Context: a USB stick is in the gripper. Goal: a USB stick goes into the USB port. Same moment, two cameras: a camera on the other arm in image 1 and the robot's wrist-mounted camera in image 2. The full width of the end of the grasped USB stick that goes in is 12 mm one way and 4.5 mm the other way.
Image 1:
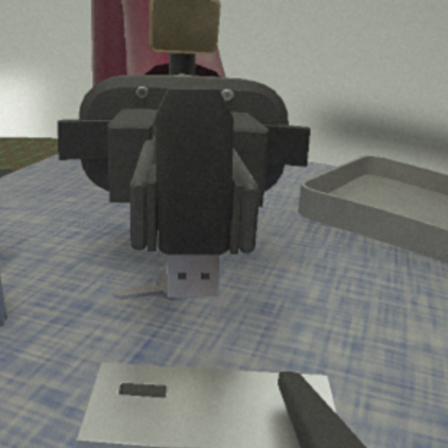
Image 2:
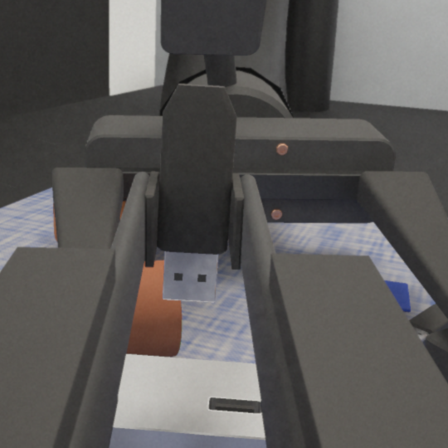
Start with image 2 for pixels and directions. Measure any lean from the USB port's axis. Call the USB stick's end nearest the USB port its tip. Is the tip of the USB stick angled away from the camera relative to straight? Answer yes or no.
no
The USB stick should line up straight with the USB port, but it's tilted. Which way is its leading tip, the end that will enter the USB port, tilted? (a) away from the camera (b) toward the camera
b
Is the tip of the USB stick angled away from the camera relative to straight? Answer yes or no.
no
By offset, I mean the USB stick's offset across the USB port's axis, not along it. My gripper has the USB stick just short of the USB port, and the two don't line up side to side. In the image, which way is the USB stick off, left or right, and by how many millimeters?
Left, 12.2 mm
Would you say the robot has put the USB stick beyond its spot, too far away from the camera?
No
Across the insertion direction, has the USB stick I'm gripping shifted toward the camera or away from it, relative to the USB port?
It has shifted toward the camera.
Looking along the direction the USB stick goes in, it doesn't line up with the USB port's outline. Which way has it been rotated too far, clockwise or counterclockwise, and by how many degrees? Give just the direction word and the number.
counterclockwise 4
